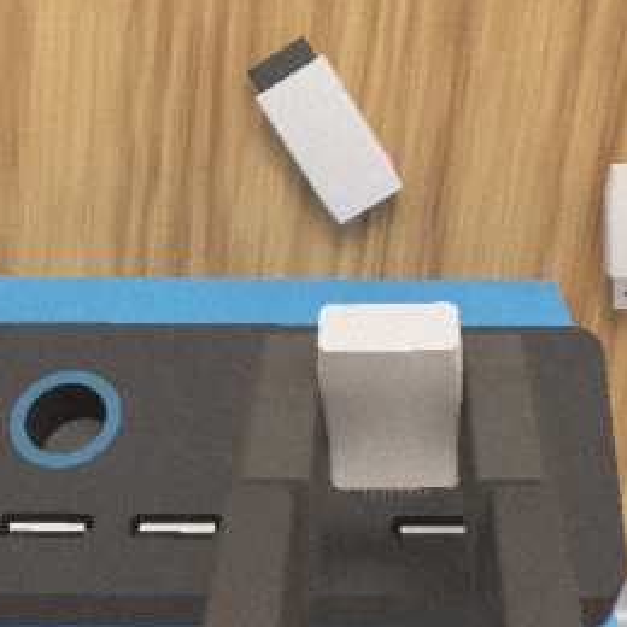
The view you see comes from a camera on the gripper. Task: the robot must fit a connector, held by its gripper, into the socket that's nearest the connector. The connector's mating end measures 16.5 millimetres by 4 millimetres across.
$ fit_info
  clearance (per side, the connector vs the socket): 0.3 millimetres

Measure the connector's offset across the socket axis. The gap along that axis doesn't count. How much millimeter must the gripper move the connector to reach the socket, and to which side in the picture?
7.5 mm to the right

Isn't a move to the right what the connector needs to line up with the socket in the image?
Yes

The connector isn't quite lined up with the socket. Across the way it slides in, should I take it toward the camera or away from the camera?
away

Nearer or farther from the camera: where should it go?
farther

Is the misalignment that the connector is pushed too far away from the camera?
No

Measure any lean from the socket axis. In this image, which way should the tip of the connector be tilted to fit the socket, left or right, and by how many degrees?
Left, 2 degrees

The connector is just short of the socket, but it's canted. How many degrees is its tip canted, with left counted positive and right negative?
-2°

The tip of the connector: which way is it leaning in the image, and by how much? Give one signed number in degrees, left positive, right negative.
-2°

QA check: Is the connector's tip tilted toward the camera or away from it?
The tip is tilted 2° toward the camera.

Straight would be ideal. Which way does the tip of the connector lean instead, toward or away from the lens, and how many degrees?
Toward the lens, 2°

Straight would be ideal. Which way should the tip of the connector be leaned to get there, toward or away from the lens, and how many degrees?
Away from the lens, 2°
